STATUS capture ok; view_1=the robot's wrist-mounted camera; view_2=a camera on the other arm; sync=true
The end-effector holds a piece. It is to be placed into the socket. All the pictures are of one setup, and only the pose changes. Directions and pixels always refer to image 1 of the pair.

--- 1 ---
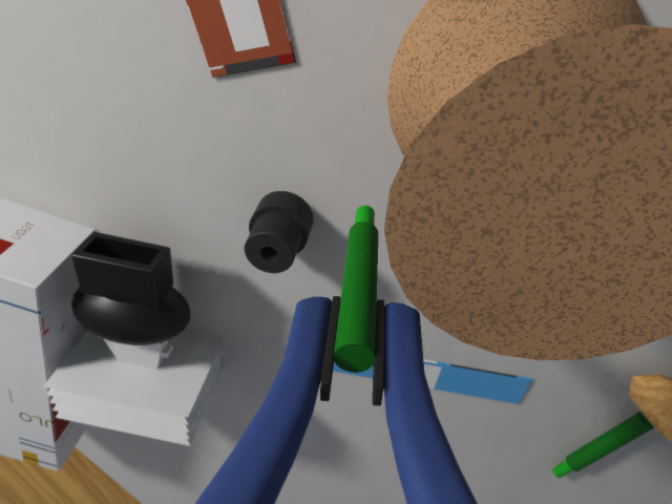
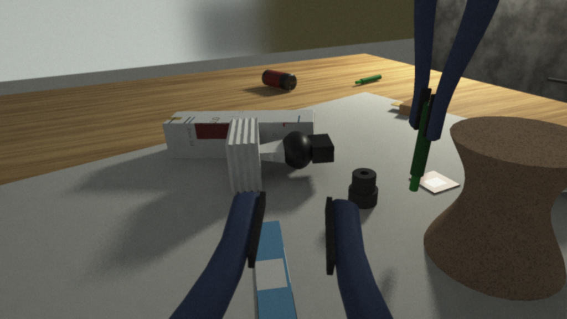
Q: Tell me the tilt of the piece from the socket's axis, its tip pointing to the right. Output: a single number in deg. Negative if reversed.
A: -3
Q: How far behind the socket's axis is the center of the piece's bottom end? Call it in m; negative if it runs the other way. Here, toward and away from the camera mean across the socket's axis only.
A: -0.0260
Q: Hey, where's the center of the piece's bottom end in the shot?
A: (365, 212)
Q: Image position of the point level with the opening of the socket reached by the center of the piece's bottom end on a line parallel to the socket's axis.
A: (365, 211)

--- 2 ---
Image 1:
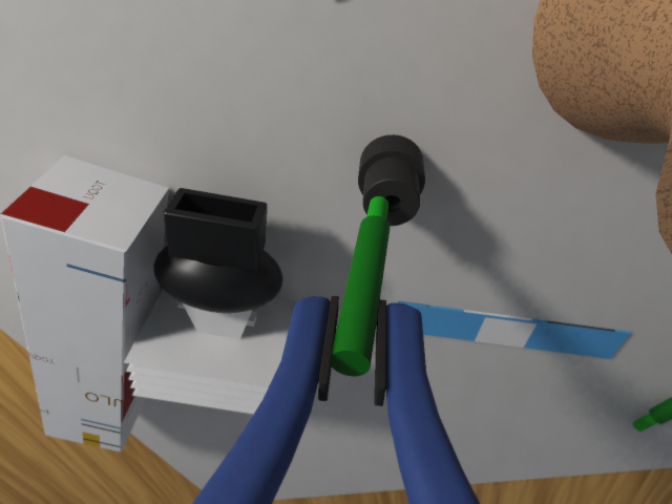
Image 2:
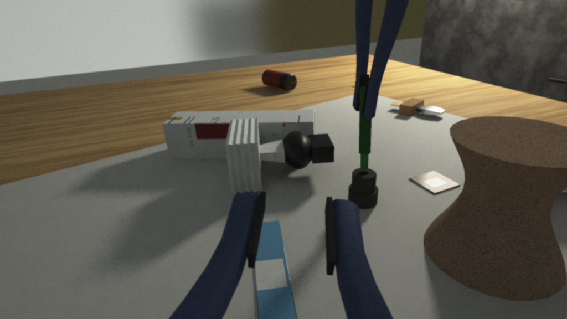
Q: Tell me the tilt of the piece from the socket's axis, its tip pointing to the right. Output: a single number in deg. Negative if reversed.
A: +5
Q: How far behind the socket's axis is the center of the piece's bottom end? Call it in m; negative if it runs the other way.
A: -0.0014
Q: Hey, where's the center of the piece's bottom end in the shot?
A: (379, 203)
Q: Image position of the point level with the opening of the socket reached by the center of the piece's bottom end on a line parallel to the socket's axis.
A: (379, 199)

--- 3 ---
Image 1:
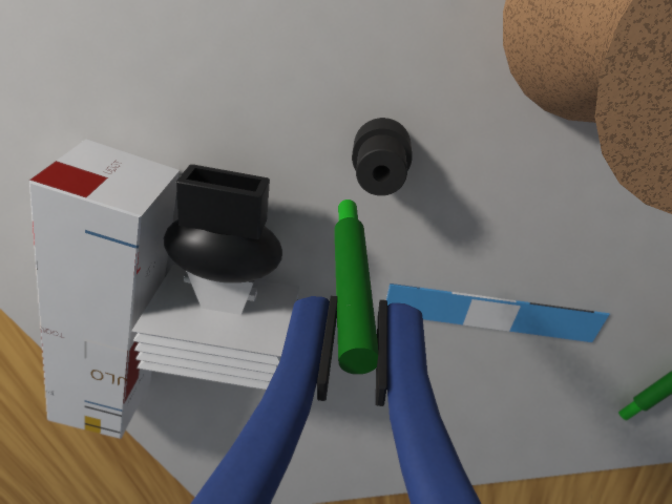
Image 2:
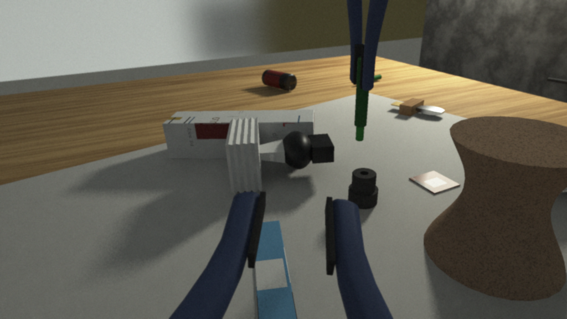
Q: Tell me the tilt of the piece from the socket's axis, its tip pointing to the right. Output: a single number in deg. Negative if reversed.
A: -6
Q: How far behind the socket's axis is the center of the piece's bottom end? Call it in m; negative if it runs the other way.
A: +0.0010
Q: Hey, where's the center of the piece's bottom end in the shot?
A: (347, 207)
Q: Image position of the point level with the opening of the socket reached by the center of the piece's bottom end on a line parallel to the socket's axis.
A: (352, 174)

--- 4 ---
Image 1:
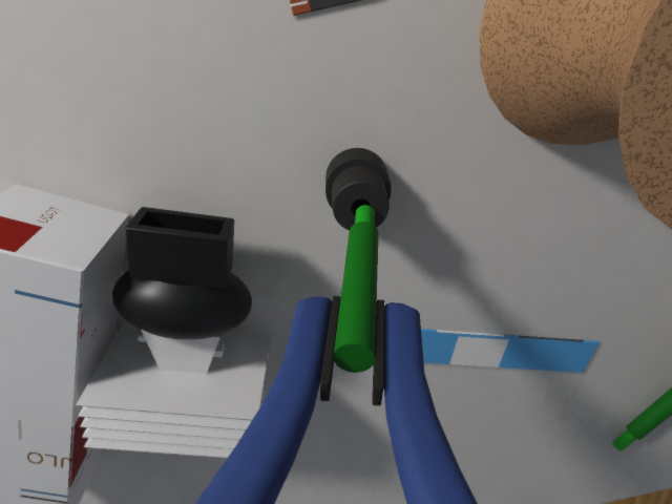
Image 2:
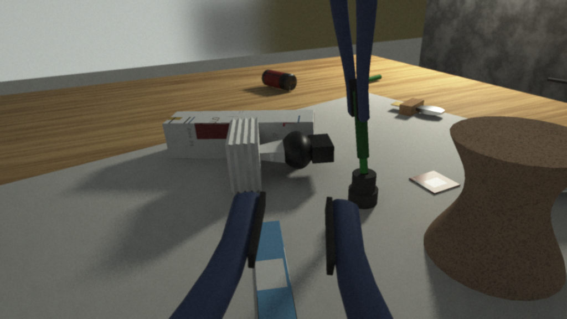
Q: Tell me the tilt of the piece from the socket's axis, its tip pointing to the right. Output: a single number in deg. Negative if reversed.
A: +7
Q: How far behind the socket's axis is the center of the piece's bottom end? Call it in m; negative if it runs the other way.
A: +0.0010
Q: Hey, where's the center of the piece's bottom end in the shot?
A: (365, 212)
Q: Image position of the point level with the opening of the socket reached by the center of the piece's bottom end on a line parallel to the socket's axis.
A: (365, 210)

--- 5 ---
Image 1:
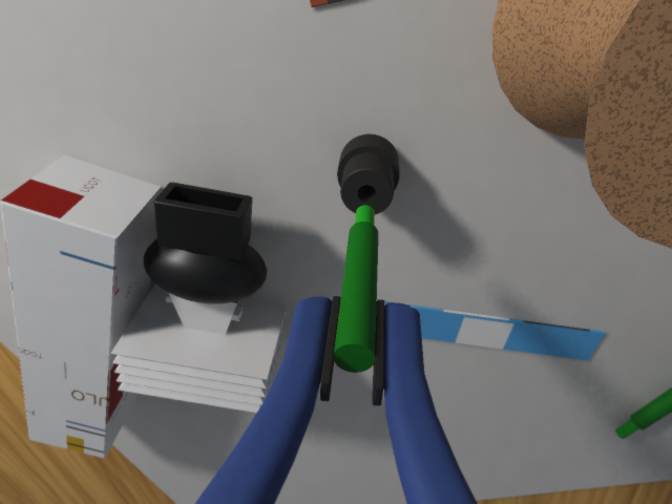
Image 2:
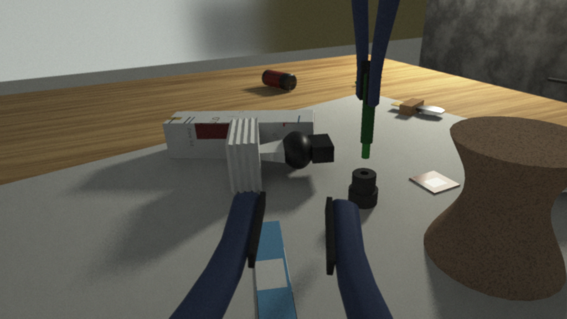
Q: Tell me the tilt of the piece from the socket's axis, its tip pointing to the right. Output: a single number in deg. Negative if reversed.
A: 0
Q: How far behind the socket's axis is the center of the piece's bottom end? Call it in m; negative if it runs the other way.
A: 0.0000
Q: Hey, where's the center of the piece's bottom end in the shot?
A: (365, 212)
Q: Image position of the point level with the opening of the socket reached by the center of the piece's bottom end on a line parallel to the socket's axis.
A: (366, 193)

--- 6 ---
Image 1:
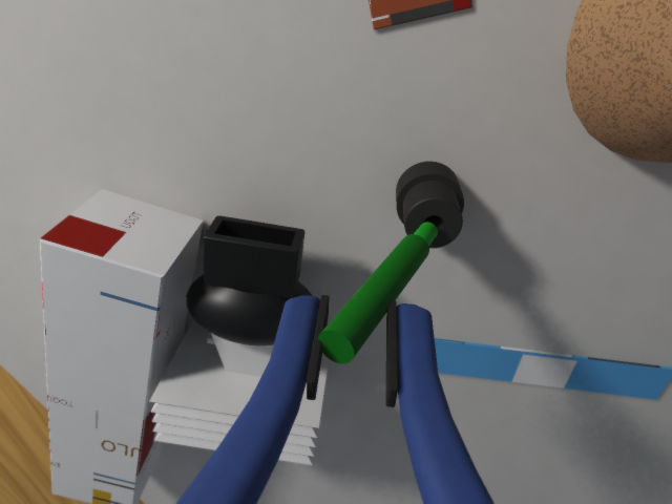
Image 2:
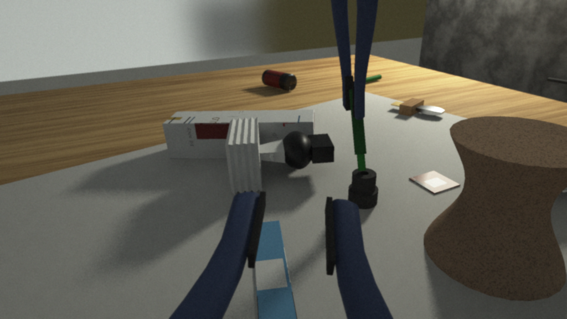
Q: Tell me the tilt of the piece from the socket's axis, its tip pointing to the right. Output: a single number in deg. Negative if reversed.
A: +22
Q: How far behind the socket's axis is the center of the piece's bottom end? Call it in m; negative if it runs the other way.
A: +0.0008
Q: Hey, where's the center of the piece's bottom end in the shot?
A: (428, 230)
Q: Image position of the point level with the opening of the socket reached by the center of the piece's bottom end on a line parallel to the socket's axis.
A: (428, 227)
